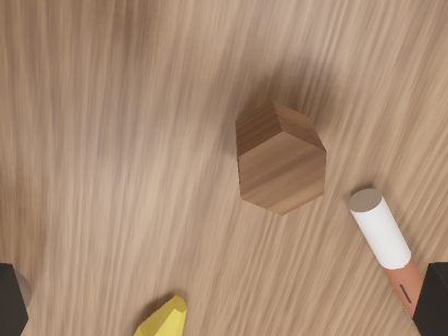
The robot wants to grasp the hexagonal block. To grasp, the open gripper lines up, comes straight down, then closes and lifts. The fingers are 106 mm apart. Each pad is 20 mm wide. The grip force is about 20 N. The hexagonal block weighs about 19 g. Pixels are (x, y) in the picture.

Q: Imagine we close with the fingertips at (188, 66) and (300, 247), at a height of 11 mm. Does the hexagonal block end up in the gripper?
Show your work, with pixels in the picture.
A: Way in: clear.
The fingers overlap it by 23 mm from their tips.
Width at the pads: 32 mm
Once gripped, the pads press on it head-on.
Weight: about 19 g
Center of mass: (276, 155), 12 mm horizontally from the middle of where it's gripped
The pads can hold that.
Answer: Yes
